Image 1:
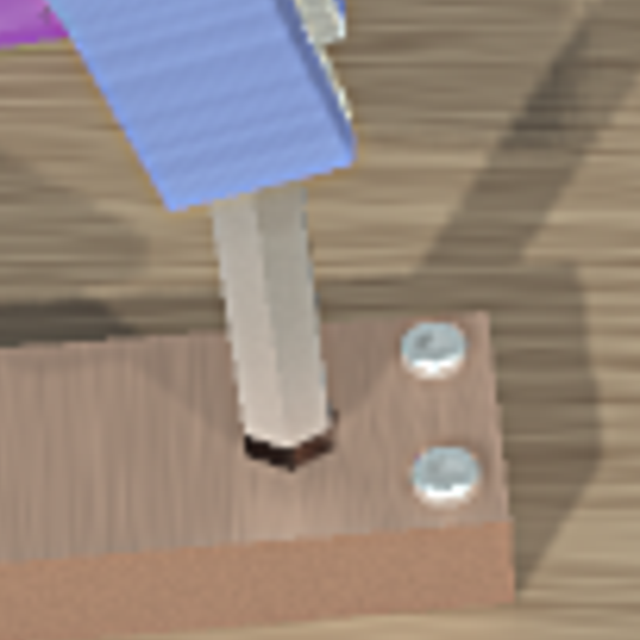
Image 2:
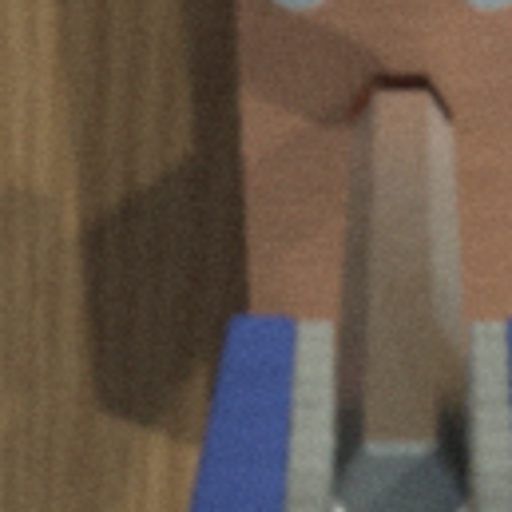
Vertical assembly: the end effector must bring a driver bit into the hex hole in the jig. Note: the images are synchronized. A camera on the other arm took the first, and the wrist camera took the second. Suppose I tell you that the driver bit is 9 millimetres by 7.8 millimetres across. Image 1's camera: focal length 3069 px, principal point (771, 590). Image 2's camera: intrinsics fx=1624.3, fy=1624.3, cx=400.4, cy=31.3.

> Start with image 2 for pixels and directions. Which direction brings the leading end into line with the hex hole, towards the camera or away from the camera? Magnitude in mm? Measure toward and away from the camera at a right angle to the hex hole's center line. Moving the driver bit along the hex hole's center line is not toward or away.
towards, 0.1 mm
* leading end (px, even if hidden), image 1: (286, 417)
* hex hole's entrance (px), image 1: (289, 433)
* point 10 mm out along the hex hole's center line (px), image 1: (279, 359)
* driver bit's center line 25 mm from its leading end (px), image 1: (260, 223)
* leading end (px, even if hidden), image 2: (401, 128)
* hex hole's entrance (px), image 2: (398, 114)
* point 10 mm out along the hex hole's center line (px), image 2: (398, 170)
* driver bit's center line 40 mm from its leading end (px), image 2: (400, 417)
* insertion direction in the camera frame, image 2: [0.00, -0.42, 0.91]
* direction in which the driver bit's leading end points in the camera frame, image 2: [0.00, -0.42, 0.91]
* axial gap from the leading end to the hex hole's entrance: 2.4 mm
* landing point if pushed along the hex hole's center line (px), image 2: (401, 115)
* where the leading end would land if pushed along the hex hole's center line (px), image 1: (289, 435)
